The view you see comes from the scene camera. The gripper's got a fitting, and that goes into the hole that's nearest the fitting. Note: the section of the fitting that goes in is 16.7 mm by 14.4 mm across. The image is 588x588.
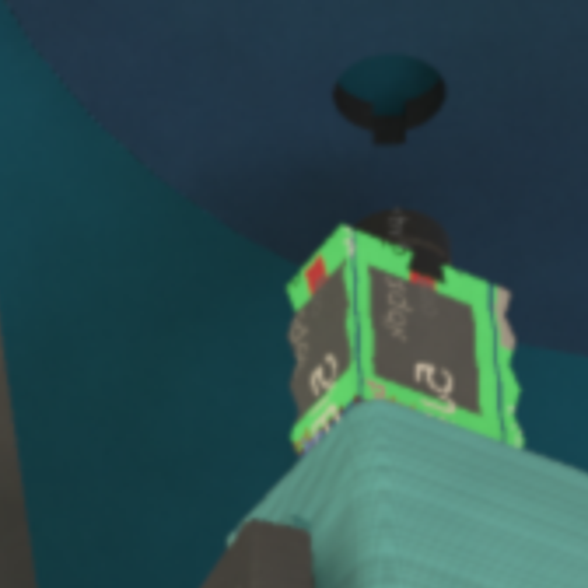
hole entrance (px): [389, 93]
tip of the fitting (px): [396, 244]
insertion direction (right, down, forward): [-0.06, -0.75, 0.66]
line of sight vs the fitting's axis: 47°
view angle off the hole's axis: 46°
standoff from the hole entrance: 17 mm
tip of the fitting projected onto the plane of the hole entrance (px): [391, 152]
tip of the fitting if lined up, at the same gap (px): [394, 185]
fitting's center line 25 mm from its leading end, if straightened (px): [403, 390]

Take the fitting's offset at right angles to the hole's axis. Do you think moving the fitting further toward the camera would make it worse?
No

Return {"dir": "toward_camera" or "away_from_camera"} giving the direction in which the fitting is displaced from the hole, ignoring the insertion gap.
{"dir": "away_from_camera"}

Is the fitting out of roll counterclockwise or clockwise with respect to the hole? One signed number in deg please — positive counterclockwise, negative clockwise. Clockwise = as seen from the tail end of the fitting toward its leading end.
-33

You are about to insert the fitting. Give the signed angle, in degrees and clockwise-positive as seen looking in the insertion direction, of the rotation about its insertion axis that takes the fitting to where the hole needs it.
-33°

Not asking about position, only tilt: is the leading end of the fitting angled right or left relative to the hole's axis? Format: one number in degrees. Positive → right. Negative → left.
0

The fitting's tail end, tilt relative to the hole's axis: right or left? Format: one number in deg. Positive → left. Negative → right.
0
